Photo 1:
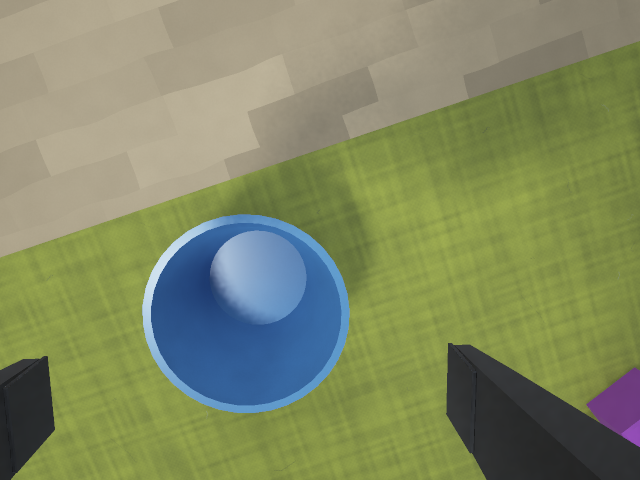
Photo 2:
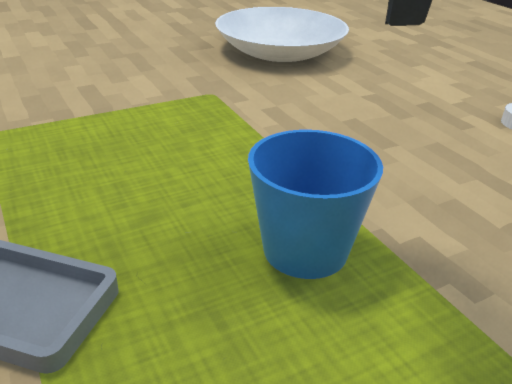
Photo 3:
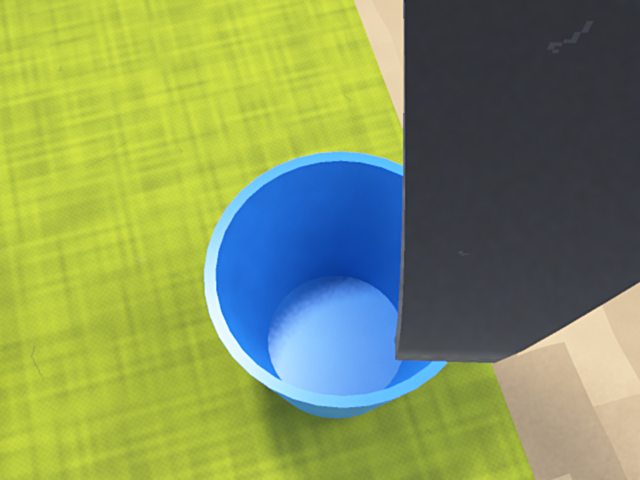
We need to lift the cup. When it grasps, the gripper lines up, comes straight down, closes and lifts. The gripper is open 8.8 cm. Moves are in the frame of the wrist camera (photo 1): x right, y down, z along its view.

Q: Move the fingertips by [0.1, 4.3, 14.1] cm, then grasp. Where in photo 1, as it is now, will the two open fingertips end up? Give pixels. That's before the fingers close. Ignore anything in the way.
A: [201, 396] and [379, 390]

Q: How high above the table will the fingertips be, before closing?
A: 4.8 cm

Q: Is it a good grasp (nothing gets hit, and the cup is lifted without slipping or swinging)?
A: No
